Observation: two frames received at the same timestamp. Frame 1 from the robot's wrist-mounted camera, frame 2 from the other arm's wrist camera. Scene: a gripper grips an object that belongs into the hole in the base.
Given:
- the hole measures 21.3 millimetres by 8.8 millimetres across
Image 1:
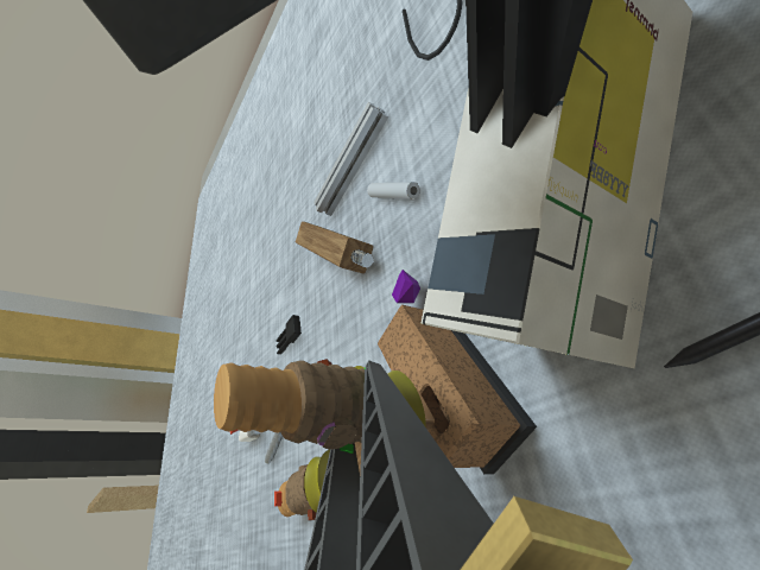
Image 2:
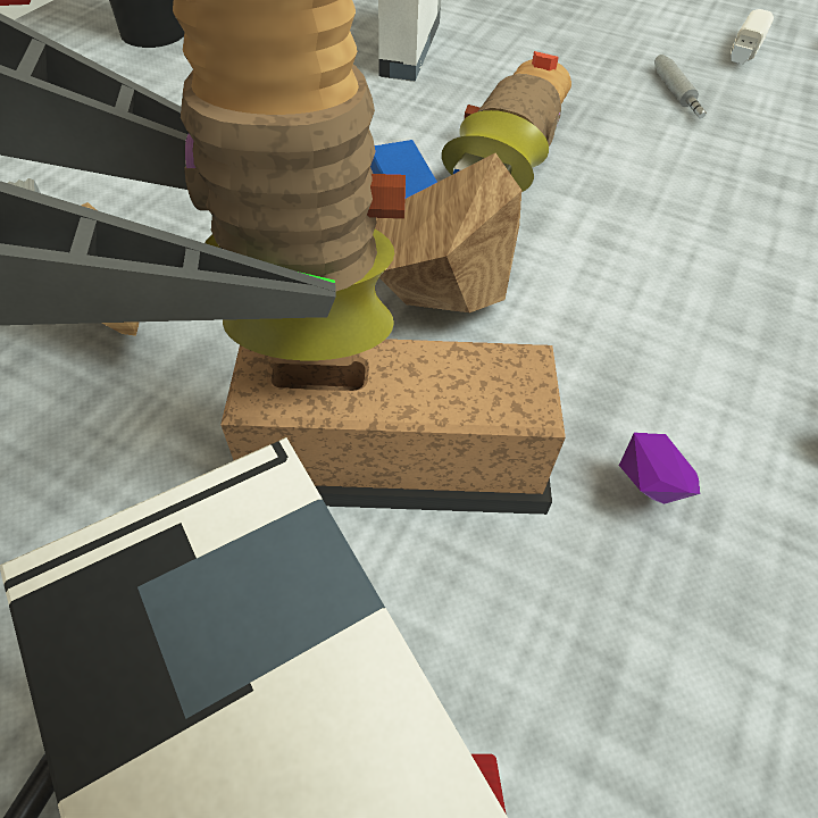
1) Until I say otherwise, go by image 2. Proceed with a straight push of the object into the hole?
Yes. It's lined up and straight, so slide it straight in.
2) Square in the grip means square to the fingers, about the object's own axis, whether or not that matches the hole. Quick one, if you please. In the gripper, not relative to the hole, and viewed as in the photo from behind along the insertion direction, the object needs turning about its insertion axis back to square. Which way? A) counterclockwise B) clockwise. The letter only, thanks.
A
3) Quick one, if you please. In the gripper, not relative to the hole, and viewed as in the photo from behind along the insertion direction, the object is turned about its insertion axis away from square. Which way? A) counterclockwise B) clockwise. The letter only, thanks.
B
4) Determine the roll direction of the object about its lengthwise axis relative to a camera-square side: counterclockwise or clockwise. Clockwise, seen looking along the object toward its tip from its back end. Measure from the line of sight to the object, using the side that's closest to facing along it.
Clockwise
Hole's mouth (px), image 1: (432, 408)
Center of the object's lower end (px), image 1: (422, 408)
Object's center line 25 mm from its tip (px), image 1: (372, 405)
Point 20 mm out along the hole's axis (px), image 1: (395, 406)
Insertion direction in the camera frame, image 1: [0.82, 0.21, 0.54]
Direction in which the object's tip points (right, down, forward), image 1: [0.81, 0.21, 0.54]
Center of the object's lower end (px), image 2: (313, 354)
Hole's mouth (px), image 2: (318, 371)
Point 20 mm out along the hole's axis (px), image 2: (309, 308)
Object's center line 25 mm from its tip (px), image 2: (300, 266)
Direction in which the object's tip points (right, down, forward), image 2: [-0.02, 0.58, 0.81]
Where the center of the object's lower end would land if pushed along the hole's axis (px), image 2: (315, 372)
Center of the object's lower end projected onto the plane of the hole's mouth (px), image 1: (433, 409)
